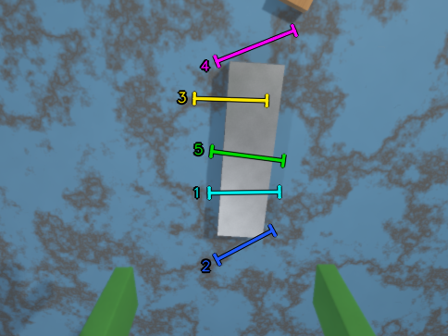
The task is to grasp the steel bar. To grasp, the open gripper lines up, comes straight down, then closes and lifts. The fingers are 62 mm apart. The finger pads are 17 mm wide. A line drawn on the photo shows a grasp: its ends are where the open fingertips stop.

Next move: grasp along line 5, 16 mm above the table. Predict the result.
It's held firmly, and lifts cleanly.
